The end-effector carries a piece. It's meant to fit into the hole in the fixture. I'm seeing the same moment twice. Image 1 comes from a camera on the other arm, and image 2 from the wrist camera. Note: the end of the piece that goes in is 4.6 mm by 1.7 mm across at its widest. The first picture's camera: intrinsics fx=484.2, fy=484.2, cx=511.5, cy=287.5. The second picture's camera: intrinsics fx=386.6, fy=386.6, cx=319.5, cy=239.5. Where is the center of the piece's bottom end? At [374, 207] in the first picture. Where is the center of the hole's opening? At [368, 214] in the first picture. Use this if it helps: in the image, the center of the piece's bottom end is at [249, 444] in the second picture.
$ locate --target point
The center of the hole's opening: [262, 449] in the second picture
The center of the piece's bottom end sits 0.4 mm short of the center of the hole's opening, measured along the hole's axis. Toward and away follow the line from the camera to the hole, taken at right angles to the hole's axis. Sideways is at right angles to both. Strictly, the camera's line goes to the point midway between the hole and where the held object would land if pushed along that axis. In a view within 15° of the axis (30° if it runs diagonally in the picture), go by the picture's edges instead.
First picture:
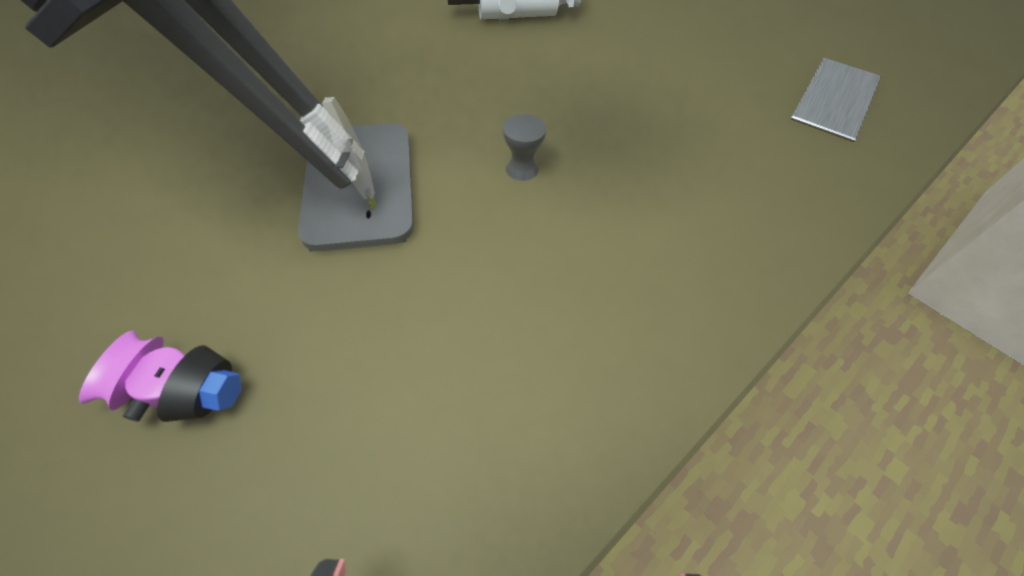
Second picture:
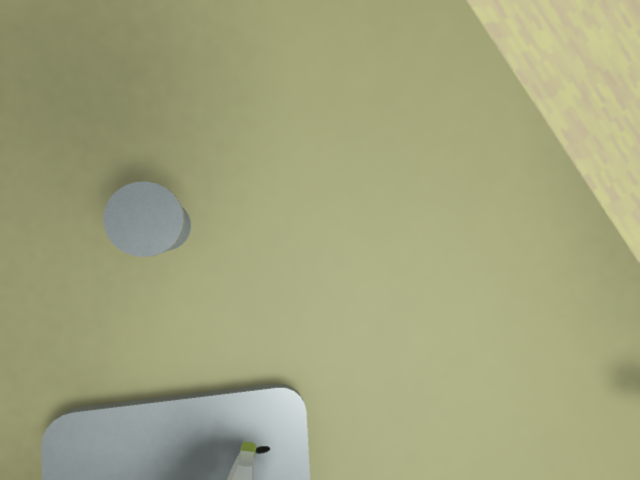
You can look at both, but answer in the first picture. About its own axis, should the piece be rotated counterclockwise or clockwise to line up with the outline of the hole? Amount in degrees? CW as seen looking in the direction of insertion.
Counterclockwise, 11.3°
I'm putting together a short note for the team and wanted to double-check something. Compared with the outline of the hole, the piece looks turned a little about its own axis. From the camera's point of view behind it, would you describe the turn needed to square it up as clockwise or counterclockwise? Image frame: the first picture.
Counterclockwise
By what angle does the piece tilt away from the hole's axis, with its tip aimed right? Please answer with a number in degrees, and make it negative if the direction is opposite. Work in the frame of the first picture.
+5.7
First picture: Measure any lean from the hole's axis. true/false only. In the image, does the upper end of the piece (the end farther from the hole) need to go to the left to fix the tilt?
false
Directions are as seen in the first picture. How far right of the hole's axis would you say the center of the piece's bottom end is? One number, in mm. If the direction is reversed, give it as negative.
+3.2
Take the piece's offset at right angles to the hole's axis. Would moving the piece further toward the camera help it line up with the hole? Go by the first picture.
Yes
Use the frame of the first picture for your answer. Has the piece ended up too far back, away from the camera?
Yes
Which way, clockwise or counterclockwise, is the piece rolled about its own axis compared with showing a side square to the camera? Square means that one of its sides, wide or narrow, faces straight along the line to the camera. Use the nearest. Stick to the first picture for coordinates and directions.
Clockwise
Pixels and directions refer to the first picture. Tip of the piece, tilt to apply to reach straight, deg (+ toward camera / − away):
-9.9°
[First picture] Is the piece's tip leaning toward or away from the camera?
It's leaning toward the camera.
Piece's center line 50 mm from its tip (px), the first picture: [328, 100]
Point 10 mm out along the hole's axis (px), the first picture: [363, 198]
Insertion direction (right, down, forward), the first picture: [-0.03, 0.57, 0.82]
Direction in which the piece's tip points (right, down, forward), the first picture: [0.13, 0.66, 0.74]
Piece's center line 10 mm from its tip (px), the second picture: [244, 466]
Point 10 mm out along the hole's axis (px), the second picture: [263, 466]
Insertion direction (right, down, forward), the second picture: [-0.18, 0.03, 0.98]
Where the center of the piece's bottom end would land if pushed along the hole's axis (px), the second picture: [249, 443]
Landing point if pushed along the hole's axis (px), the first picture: [374, 207]
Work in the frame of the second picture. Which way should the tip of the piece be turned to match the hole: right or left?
Left
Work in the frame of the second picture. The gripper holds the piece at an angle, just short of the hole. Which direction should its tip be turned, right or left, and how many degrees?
Left, 8.1 degrees
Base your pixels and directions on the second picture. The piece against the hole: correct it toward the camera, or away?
away
